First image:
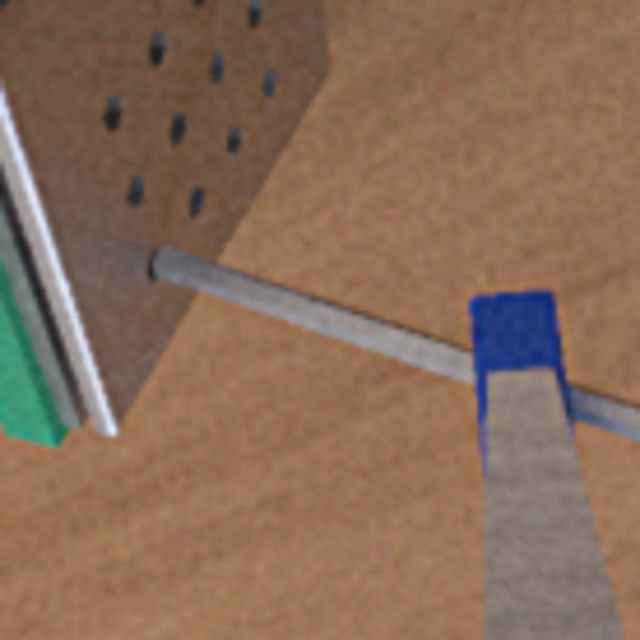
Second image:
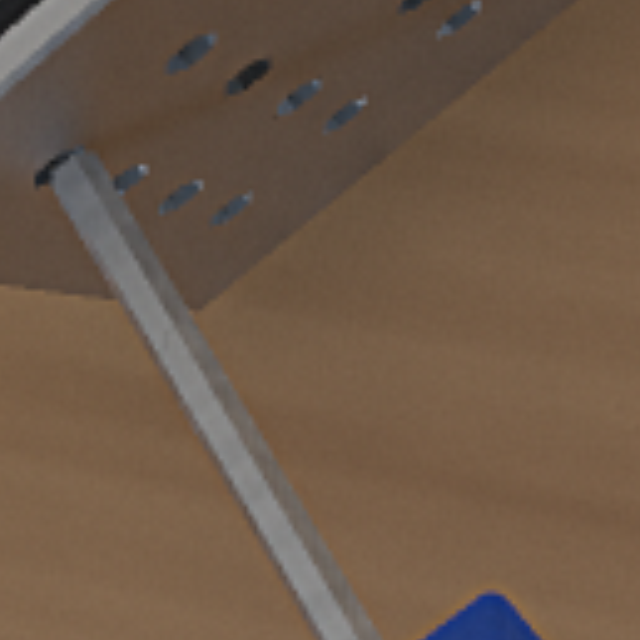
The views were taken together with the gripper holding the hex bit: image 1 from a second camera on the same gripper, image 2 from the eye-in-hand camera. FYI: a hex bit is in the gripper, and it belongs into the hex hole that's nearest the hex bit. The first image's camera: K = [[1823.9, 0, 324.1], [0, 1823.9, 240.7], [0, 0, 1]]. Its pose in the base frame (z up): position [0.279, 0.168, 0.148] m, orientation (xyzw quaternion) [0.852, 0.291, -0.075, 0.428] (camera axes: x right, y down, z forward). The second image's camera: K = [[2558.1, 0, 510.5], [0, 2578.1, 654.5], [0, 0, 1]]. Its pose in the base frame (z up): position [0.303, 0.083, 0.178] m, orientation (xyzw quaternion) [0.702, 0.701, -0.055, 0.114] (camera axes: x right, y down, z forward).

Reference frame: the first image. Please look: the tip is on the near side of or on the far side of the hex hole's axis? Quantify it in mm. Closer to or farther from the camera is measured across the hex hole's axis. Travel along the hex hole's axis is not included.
0 mm

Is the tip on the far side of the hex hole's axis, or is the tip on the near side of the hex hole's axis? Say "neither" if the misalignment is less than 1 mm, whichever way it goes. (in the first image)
neither

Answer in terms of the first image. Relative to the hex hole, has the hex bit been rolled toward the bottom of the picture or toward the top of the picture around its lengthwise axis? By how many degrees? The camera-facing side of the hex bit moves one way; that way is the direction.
Unclear from this view: probably between 20.0° up and 13.0° down. A closer look or another angle would help.

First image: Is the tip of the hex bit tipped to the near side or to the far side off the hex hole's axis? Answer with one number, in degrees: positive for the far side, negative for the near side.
0.8

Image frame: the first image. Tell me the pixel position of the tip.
[159, 260]

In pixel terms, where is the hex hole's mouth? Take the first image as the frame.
[156, 265]

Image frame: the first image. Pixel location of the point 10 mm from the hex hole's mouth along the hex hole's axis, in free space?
[251, 285]

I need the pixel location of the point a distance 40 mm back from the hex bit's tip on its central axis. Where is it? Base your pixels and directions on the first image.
[554, 394]

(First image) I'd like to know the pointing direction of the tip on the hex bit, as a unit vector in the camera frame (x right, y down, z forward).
[-0.88, -0.28, 0.37]

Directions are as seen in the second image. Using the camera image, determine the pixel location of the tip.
[71, 166]

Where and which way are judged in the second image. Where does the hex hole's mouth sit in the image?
[59, 166]

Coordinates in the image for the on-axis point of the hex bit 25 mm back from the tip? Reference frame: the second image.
[301, 559]

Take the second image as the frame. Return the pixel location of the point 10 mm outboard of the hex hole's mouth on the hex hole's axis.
[165, 316]

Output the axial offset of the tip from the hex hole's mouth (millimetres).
0 mm

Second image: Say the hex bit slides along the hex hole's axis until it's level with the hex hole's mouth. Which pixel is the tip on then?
[68, 161]

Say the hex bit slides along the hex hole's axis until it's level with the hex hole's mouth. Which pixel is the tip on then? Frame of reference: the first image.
[156, 259]
